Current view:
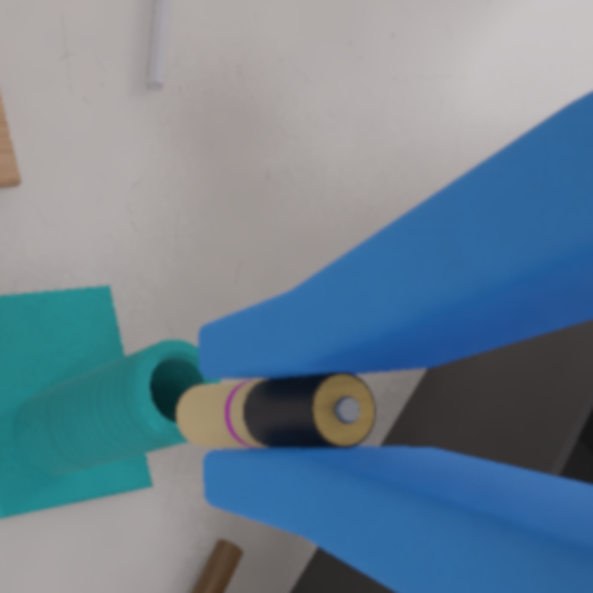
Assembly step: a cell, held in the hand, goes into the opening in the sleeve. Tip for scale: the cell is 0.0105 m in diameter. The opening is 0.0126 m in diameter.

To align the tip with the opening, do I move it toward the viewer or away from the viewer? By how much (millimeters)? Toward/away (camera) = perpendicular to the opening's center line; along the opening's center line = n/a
Away, 4.4 mm

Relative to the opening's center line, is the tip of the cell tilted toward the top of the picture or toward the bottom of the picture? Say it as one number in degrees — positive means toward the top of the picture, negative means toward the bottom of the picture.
6

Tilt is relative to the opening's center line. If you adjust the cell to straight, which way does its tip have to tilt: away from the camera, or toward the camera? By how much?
Toward the camera, 11 degrees

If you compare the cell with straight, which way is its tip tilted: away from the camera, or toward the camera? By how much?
Away from the camera, 11 degrees

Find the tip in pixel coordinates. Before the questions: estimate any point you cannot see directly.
[203, 415]

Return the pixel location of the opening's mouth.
[181, 389]

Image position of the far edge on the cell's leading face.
[228, 408]

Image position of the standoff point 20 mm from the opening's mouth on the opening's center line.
[246, 367]

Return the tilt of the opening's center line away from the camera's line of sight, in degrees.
35°

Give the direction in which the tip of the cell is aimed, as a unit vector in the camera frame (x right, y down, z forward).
[-0.33, 0.10, 0.94]

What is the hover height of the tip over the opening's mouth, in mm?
10.1 mm

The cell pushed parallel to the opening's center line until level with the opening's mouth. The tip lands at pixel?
[171, 425]
